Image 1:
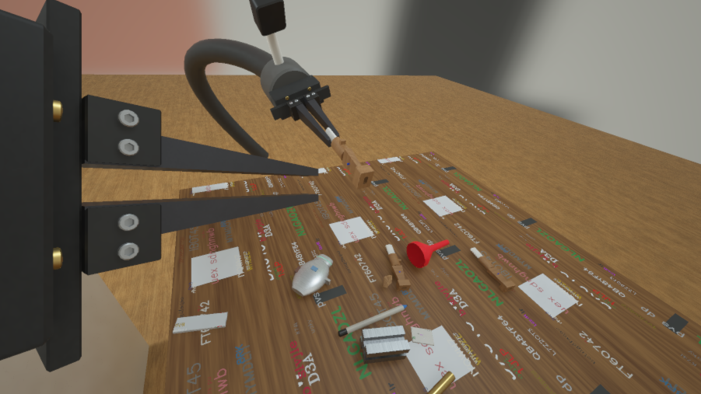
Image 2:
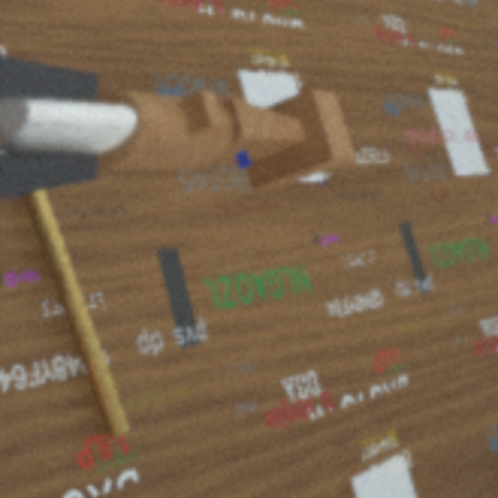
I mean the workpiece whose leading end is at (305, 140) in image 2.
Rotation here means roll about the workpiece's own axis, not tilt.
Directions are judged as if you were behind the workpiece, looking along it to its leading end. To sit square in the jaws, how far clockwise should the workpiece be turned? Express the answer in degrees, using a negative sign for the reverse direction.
20
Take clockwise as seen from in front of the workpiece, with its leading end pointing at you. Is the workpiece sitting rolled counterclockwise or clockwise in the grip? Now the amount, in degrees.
clockwise, 20°
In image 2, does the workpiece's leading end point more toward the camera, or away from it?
away
